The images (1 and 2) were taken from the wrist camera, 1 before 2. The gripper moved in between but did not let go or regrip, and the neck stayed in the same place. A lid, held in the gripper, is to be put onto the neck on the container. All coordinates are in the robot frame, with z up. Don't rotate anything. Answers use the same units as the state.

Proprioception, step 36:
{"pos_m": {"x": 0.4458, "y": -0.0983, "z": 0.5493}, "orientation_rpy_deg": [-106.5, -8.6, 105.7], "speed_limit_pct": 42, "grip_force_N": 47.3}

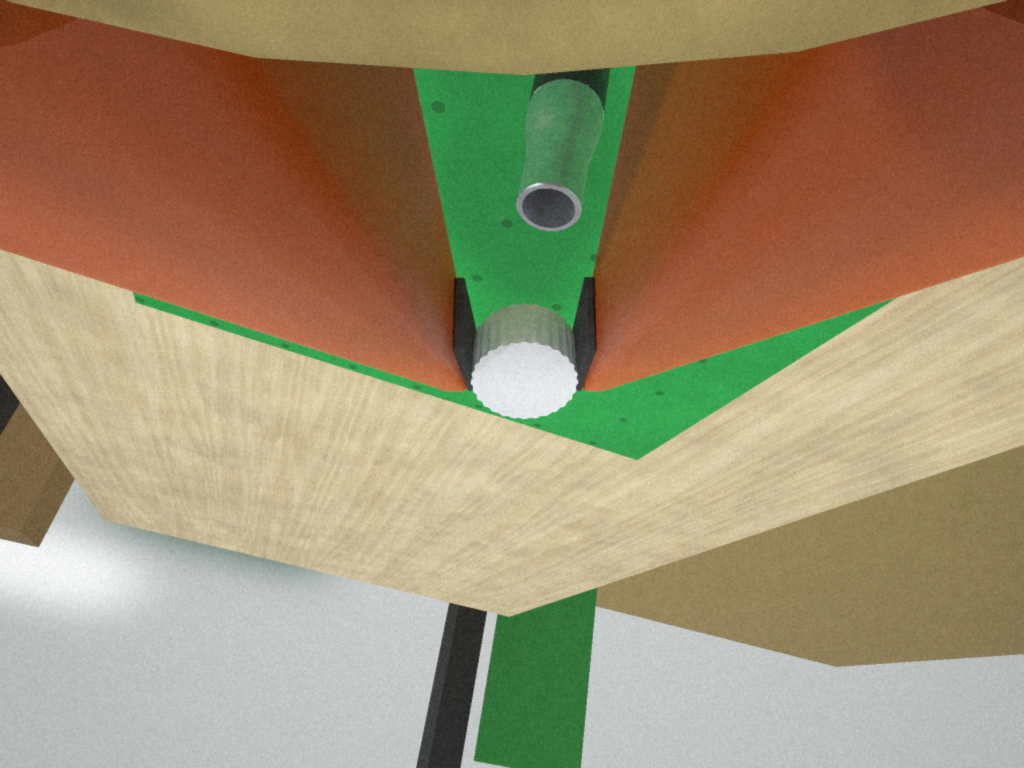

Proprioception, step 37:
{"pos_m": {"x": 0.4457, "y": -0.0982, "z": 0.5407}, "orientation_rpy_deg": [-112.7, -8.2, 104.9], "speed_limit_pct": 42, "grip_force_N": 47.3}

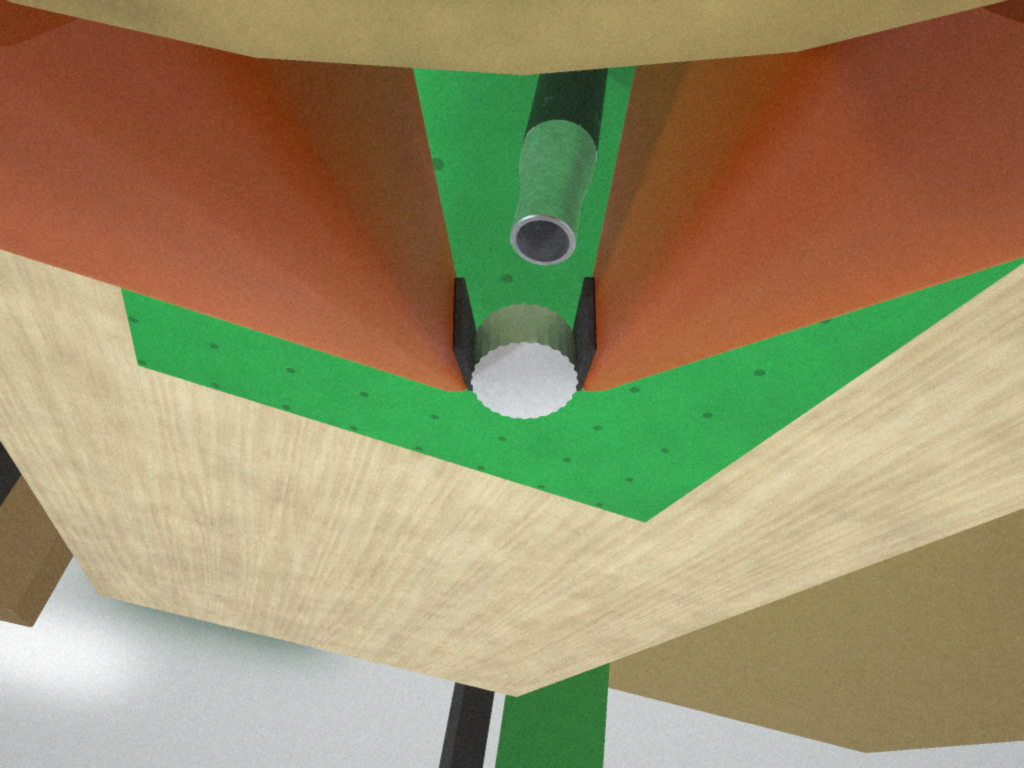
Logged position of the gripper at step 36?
{"x": 0.4458, "y": -0.0983, "z": 0.5493}
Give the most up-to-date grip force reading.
47.3 N
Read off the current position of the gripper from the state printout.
{"x": 0.4457, "y": -0.0982, "z": 0.5407}
